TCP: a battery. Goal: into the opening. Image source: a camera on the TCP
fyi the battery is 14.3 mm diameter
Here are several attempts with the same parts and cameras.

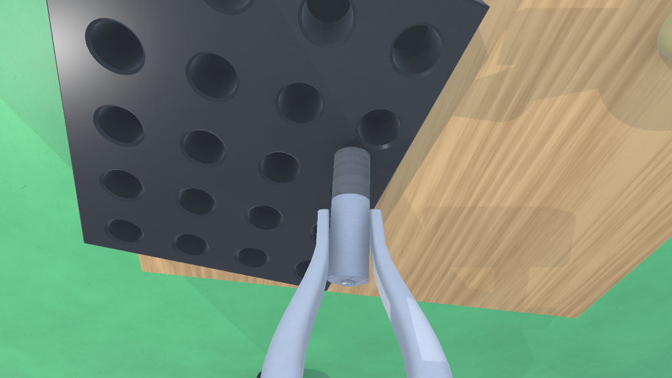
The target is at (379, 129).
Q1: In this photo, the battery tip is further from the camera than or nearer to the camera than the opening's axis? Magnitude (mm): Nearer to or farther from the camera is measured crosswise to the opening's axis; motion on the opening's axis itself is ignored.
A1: Further, 9 mm
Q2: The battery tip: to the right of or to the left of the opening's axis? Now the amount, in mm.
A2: Left, 12 mm
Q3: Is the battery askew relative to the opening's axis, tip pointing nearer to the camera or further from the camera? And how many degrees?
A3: Nearer, 21.4°
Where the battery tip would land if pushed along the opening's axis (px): (352, 152)
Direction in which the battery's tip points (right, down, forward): [0.05, -0.89, 0.46]

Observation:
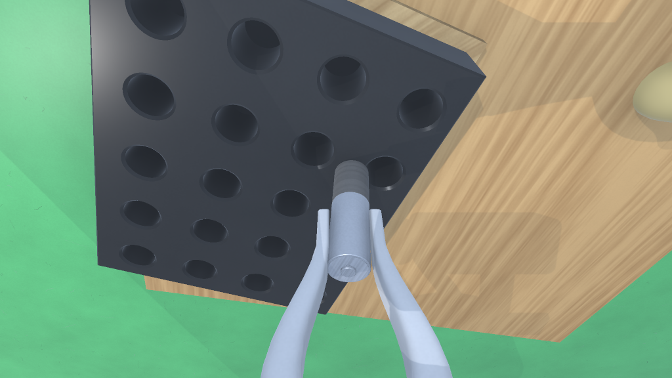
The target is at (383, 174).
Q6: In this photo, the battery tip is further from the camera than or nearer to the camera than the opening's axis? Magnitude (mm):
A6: Nearer, 3 mm
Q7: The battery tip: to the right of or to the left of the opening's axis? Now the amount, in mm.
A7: Left, 14 mm
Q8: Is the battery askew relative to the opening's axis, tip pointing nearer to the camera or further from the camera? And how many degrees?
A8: Nearer, 0.6°
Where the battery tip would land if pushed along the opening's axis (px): (351, 172)
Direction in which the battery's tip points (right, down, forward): [0.05, -0.64, 0.76]

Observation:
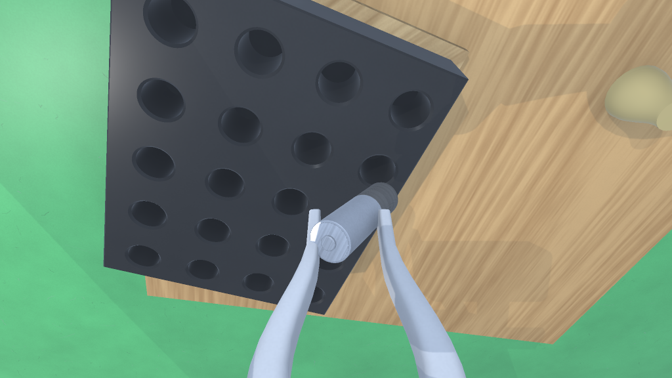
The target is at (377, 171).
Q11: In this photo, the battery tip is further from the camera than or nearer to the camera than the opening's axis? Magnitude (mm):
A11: Further, 4 mm
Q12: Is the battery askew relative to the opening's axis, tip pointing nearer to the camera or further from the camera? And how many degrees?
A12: Further, 25.5°
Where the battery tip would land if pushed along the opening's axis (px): (378, 178)
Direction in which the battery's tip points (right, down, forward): [0.44, -0.25, 0.86]

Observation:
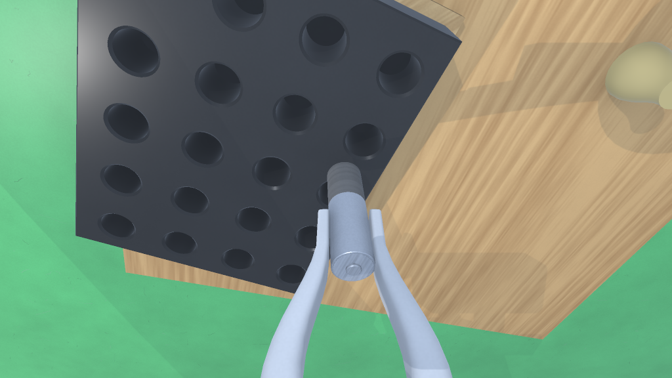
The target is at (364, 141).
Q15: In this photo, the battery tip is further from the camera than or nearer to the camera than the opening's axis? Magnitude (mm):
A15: Further, 9 mm
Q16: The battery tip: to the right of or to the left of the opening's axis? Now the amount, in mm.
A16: Left, 10 mm
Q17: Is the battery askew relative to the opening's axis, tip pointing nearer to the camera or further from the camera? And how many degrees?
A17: Nearer, 1.7°
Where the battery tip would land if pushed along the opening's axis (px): (343, 161)
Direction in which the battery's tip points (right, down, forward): [-0.04, -0.61, 0.79]

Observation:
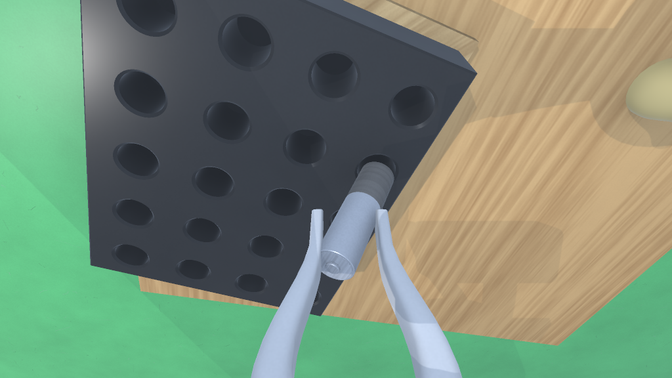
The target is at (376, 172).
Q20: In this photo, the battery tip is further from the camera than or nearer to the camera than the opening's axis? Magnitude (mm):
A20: 0 mm
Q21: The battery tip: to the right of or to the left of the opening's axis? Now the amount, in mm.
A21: 0 mm
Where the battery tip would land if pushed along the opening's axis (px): (377, 171)
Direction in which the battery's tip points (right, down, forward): [0.36, -0.61, 0.70]

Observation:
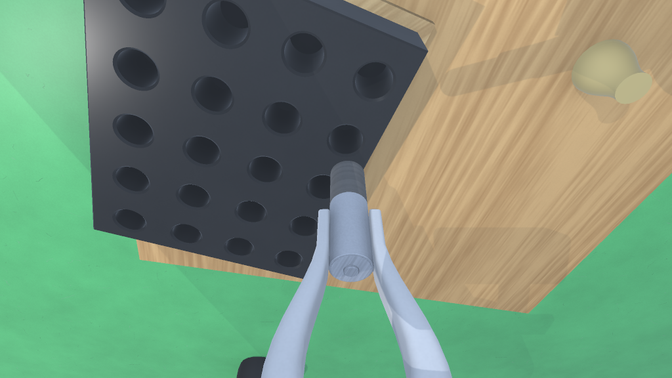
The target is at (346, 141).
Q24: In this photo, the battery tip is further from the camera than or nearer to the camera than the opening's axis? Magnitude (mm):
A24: 0 mm
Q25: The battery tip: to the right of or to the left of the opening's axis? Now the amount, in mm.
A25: 0 mm
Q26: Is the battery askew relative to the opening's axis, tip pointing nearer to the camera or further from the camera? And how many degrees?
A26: 0.0°
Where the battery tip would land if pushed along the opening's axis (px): (346, 141)
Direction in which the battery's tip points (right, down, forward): [0.00, -0.63, 0.77]

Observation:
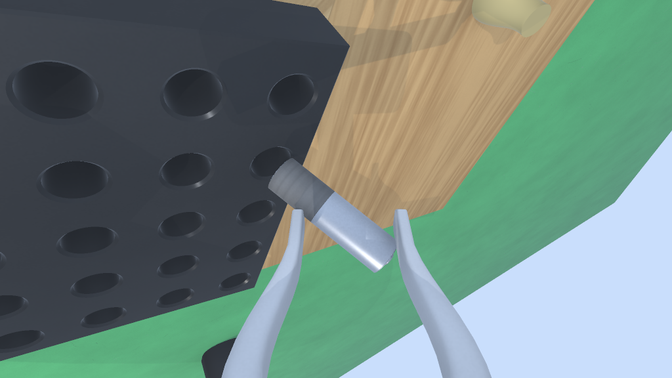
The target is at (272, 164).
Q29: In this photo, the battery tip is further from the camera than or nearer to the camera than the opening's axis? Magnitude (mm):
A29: Nearer, 5 mm
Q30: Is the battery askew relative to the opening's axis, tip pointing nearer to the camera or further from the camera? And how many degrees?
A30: Nearer, 24.0°
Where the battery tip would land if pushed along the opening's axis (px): (271, 156)
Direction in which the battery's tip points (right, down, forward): [-0.78, -0.62, 0.05]

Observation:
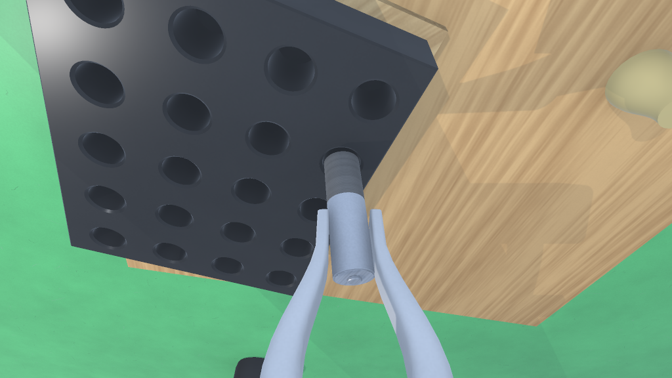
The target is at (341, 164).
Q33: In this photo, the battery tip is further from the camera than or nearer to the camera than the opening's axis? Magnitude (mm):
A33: Nearer, 3 mm
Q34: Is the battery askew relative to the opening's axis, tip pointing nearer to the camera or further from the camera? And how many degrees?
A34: Nearer, 10.7°
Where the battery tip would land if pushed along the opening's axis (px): (341, 158)
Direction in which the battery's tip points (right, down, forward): [-0.08, -0.80, 0.59]
